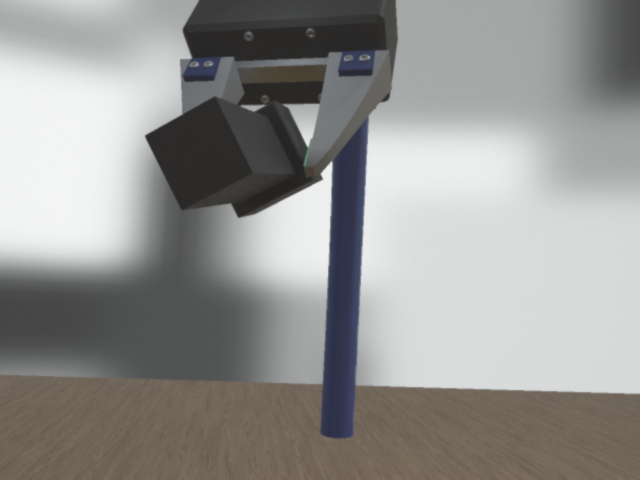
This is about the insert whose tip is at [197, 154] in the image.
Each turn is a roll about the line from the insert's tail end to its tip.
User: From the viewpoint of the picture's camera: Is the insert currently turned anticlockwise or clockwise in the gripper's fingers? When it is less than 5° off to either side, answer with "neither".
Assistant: anticlockwise
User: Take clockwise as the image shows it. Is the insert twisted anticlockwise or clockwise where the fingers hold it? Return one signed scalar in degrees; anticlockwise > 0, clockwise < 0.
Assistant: 27
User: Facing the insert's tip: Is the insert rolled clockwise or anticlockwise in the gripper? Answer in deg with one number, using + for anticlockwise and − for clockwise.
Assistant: 27
